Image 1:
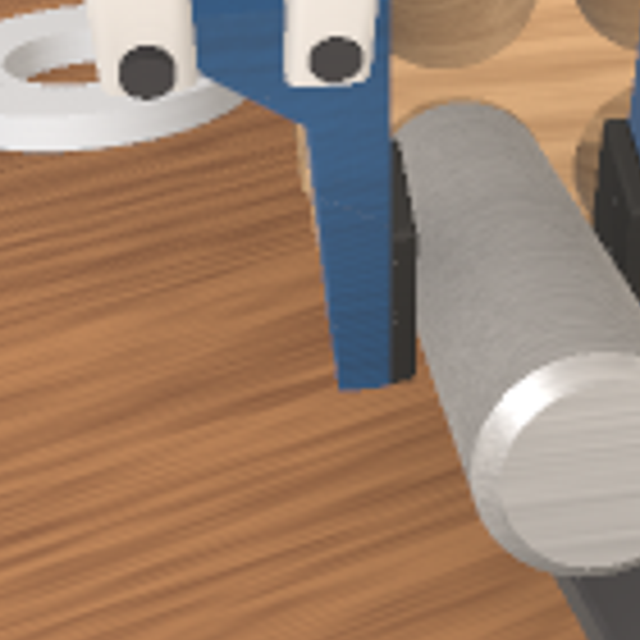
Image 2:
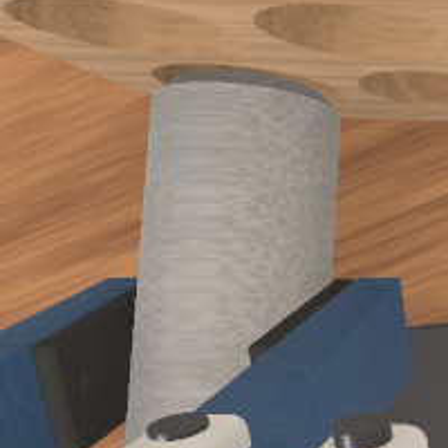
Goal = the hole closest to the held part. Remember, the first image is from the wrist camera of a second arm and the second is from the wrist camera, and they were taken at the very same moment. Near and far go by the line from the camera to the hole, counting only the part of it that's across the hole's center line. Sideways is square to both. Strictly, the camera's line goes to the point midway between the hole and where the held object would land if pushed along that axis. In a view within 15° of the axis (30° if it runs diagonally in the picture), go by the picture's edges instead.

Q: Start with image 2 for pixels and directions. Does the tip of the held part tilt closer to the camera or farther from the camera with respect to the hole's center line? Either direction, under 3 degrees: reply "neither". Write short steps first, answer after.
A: If it were straight, the held part would be seen about 79° from end-on
It's seen about 75° from end-on
Its back end leans 79 - 75 = 4° closer to the camera, so its tip points farther from the camera
=> farther
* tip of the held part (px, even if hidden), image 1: (457, 180)
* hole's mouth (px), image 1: (456, 180)
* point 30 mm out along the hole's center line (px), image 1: (493, 295)
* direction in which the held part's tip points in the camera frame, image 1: [-0.10, -0.31, 0.94]
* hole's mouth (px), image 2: (251, 86)
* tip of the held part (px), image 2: (250, 91)
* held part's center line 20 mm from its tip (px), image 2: (239, 257)
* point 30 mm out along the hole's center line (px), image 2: (234, 338)
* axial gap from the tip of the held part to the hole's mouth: 0.7 mm
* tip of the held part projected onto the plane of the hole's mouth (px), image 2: (251, 85)
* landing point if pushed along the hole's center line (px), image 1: (457, 178)
